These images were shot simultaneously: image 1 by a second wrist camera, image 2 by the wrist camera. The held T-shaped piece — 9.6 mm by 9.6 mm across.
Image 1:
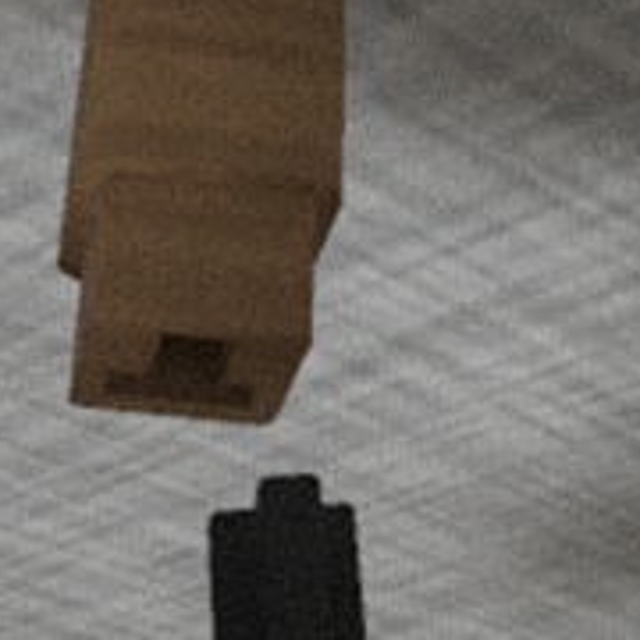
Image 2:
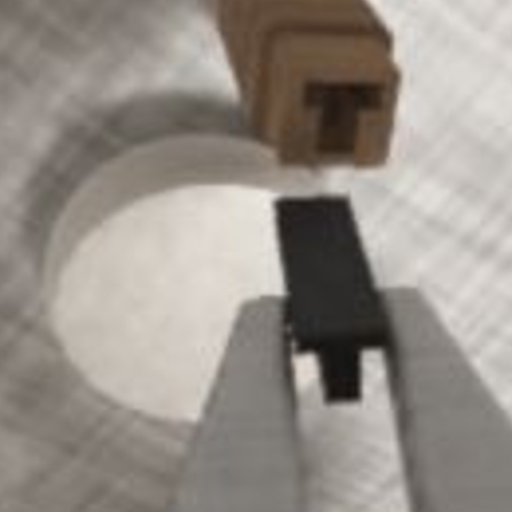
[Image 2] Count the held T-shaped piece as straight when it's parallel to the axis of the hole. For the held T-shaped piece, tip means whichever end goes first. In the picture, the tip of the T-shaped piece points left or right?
right
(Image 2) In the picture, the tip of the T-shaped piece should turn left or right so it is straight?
left
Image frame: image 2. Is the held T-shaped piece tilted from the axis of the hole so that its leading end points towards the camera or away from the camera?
Away
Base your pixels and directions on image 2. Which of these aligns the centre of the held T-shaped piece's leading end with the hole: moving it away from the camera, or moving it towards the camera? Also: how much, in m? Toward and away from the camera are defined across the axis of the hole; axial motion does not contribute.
Towards, 0.0062 m
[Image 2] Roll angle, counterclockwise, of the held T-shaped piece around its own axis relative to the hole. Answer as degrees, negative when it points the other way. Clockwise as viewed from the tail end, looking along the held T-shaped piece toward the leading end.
8
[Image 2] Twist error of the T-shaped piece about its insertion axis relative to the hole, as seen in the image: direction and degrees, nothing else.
counterclockwise 8°
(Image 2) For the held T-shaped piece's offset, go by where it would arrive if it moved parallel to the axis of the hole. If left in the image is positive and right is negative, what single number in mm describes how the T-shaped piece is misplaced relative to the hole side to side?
+9.4 mm
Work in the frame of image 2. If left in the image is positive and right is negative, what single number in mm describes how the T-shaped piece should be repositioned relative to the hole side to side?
-9.4 mm
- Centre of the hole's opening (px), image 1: (187, 372)
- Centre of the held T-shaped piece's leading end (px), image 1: (283, 494)
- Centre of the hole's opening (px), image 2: (340, 118)
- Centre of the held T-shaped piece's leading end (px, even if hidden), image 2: (310, 227)
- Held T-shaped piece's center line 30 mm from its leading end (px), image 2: (339, 353)
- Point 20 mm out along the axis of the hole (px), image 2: (378, 191)
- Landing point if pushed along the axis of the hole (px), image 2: (292, 180)
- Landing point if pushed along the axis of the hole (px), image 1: (289, 318)
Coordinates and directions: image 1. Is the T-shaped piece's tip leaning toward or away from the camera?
It's leaning toward the camera.
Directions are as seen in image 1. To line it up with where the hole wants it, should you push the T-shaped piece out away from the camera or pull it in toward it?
Push out
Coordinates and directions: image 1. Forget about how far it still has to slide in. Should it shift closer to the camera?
No
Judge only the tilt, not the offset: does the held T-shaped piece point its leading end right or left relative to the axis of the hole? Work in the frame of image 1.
Left
